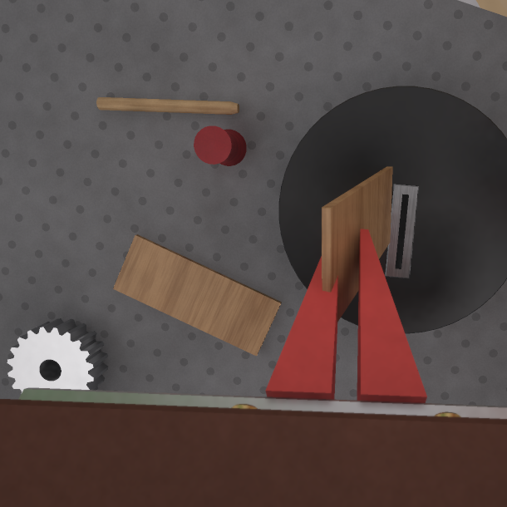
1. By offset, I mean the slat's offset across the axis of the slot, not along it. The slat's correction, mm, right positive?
5.6 mm
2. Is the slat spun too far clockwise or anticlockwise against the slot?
anticlockwise
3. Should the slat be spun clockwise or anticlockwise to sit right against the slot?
clockwise
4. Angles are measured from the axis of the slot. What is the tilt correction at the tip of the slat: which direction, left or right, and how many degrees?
Left, 13.5°
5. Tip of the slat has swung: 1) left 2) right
2
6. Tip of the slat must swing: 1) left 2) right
1
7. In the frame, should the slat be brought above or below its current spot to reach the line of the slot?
Below
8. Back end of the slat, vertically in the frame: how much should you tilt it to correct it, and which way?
6.9°, up
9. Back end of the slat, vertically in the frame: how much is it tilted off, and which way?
6.9°, down
